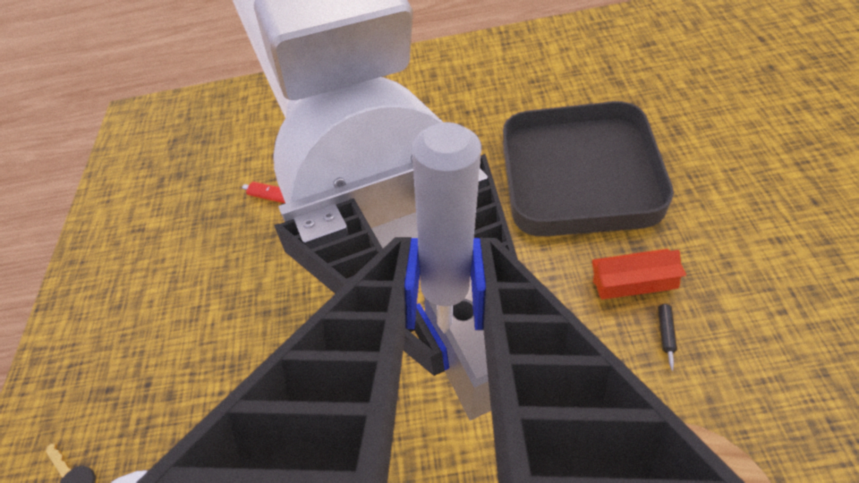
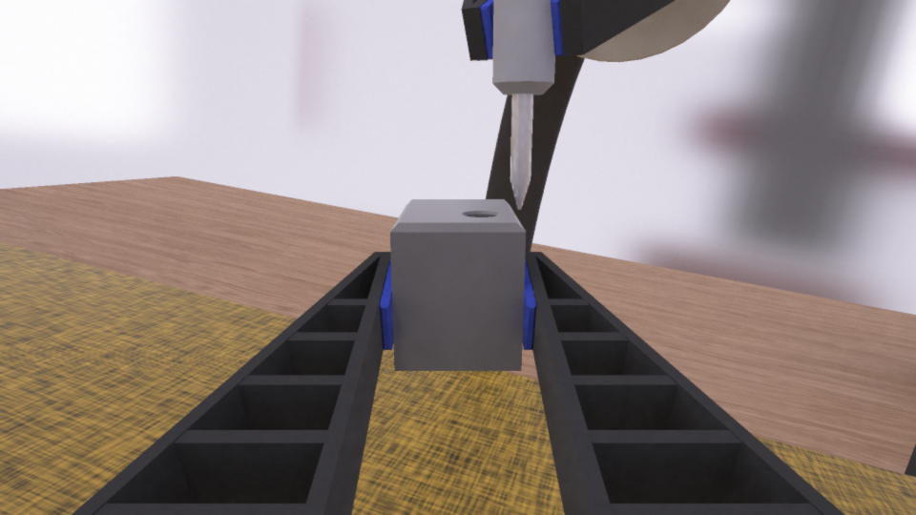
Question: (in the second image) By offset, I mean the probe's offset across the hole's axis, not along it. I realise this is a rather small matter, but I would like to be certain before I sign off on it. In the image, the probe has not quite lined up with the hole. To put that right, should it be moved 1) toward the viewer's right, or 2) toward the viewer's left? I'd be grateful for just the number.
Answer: 2

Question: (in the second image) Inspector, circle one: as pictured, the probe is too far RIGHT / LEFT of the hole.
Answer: Right

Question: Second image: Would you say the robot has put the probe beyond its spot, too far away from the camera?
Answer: Yes
